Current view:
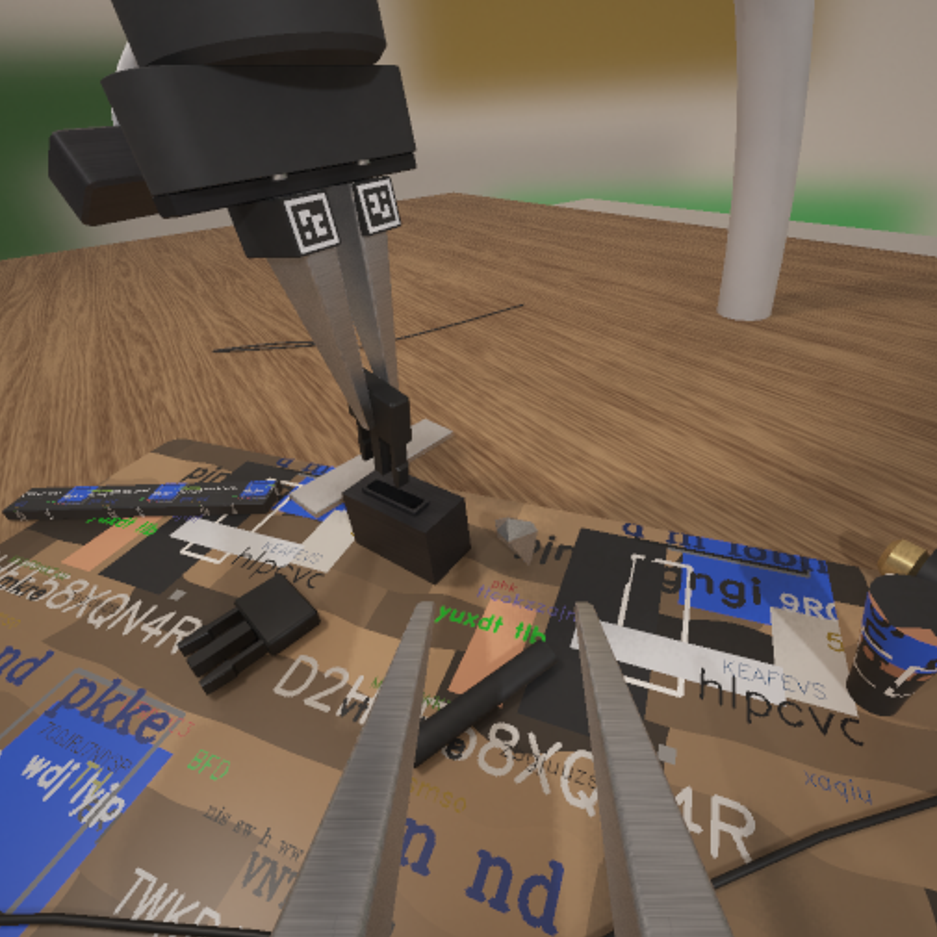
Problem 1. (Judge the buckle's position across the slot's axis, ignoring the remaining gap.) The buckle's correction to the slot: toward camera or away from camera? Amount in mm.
Toward camera, 3.4 mm.
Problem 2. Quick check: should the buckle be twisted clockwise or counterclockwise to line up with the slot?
counterclockwise
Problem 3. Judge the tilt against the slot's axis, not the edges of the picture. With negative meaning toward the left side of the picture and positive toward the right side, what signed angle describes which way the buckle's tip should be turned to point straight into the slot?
+5°
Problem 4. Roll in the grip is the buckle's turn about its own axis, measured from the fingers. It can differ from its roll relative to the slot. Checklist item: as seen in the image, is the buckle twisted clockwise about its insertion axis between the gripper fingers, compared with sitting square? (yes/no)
Yes
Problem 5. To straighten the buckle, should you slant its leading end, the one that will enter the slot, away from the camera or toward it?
toward
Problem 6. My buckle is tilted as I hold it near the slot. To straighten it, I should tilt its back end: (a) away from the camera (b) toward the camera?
a
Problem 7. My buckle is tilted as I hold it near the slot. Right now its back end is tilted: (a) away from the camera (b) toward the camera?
b
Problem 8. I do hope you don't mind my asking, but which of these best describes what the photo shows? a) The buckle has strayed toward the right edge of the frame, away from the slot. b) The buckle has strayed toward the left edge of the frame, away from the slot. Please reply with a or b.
b
